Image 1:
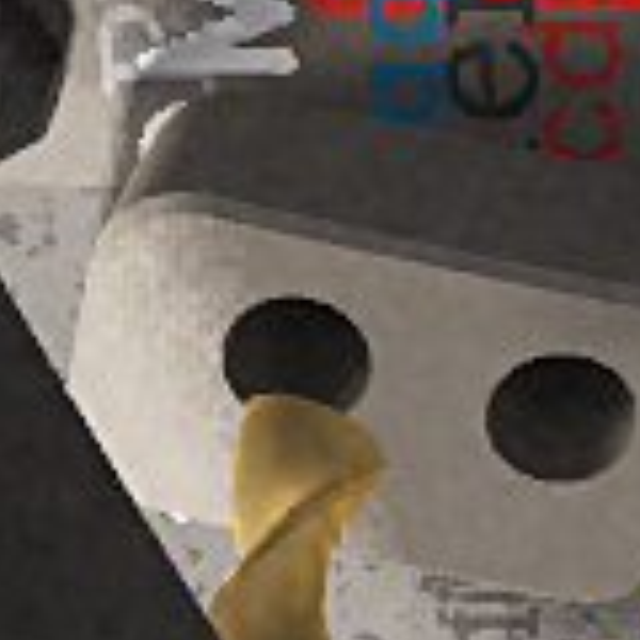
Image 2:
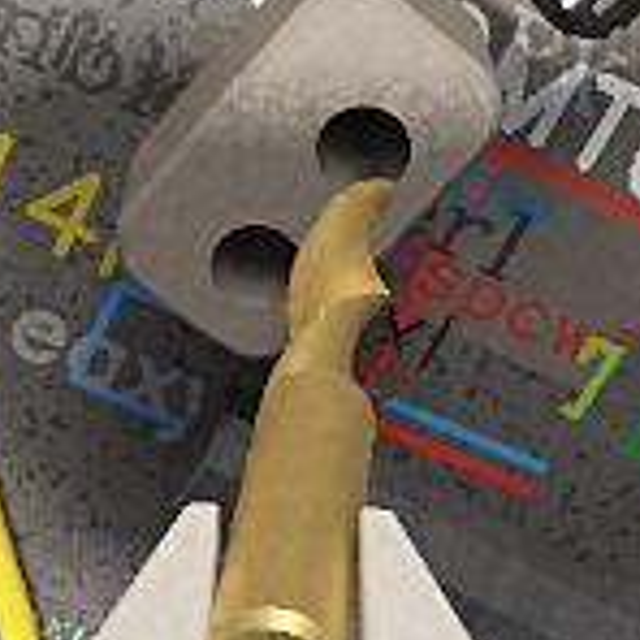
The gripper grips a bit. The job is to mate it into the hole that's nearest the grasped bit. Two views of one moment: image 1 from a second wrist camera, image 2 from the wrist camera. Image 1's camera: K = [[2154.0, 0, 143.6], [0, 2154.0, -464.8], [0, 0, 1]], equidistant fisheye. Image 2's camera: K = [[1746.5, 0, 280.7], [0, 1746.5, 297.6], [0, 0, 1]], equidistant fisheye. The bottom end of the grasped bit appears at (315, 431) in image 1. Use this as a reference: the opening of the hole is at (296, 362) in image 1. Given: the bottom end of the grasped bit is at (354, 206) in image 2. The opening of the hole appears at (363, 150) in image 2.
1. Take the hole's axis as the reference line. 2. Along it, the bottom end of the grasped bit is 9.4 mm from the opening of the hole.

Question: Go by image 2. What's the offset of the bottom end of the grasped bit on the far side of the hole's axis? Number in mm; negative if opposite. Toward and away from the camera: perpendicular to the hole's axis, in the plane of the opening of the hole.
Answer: +2.4
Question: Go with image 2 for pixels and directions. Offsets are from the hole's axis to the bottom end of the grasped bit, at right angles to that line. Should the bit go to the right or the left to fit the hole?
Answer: It should go to the right.
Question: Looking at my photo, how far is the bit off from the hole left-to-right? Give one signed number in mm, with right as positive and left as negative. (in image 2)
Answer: -1.3 mm
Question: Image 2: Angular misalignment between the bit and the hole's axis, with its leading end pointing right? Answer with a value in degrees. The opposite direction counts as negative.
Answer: +5.1
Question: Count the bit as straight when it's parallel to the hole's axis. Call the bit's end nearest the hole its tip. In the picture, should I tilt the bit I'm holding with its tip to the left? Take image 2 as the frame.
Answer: Yes
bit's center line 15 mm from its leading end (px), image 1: (289, 572)
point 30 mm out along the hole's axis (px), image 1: (215, 607)
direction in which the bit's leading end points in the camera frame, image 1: [0.17, -0.20, 0.96]
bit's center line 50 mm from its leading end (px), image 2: (308, 465)
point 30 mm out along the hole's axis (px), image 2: (370, 273)
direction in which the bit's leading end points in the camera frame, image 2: [0.11, -0.47, 0.88]
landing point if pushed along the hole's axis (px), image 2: (352, 170)
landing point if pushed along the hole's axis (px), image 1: (335, 363)
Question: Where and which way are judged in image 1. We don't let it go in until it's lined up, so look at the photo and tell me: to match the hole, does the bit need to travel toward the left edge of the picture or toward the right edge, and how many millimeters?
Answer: Toward the left edge, 2.6 mm
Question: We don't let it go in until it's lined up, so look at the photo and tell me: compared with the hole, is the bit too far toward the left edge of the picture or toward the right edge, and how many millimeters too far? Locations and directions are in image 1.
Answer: Toward the right edge, 2.6 mm
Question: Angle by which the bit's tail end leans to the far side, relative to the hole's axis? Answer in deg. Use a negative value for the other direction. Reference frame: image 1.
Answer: +3.7
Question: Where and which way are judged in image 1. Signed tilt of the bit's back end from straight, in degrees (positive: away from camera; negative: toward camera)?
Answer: +3.7°
